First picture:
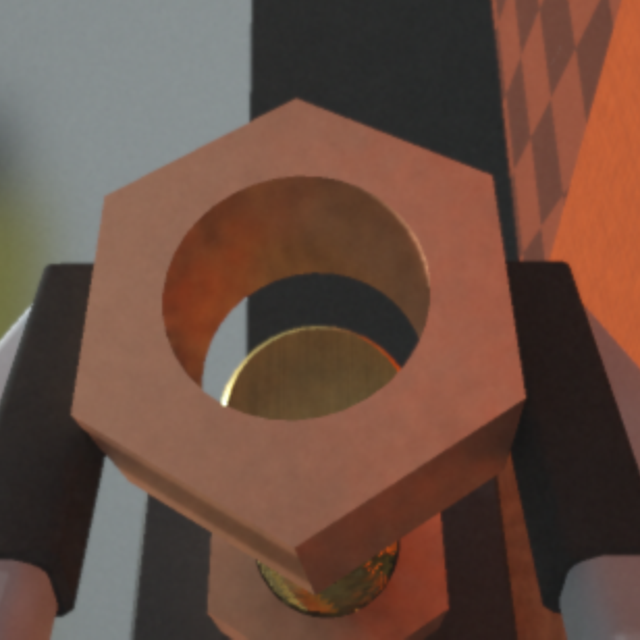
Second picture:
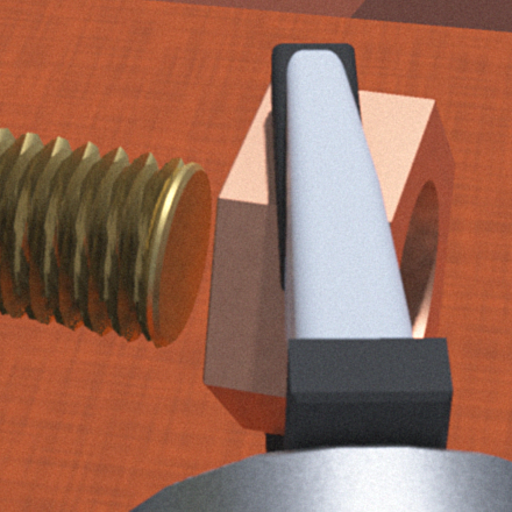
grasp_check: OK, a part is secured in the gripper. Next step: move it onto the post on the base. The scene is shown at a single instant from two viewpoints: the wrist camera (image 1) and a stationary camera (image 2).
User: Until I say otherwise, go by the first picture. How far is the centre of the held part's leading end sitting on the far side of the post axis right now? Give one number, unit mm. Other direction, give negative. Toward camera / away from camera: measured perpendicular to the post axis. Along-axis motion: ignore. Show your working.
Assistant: The first picture: leading end at x=313, y=372, post at x=318, y=415
The second picture: leading end at x=254, y=256, post at x=186, y=256
Let g be the gap along the axis, d the offset away from the first picture's camera, and s the offset to the right in the first picture
s ≈ -0.1 mm
In the first picture it looks 3.8 mm out along the axis: 0.34 g + 0.94 d = 3.8
In the second picture it looks 6.9 mm out along the axis: 0.97 g + 0.16 d + 0.18 s = 6.9
Solving: g = 6.9 mm, d = 1.6 mm
So: 1.6
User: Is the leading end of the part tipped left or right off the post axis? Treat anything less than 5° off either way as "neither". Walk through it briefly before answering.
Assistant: Leading end at x=313, y=372
10 mm back along its center line: x=303, y=326
If it were straight, that would be at x=310, y=325
The difference has a component of 6.7 px left
At about 12.13 px/mm, that's 6.7 / 12.13 = 0.6 mm
Its back end leans asin(0.6 / 10) = 3° that way, so its leading end points right
So: neither
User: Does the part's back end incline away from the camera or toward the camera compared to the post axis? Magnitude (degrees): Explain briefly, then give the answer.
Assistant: If it were straight, the part would be seen about 22° from end-on
It's seen about 22° from end-on
Its back end leans 22 - 22 = 0°
So: 0°
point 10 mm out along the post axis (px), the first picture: x=315, y=375
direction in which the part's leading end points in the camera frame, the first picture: [0.08, 0.59, 0.80]
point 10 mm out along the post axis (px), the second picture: x=279, y=273
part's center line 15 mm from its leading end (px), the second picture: x=397, y=278
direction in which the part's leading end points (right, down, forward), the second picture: [-0.96, -0.14, 0.26]
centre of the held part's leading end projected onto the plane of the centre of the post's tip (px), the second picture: x=190, y=244
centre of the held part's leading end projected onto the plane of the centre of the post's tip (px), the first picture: x=315, y=400
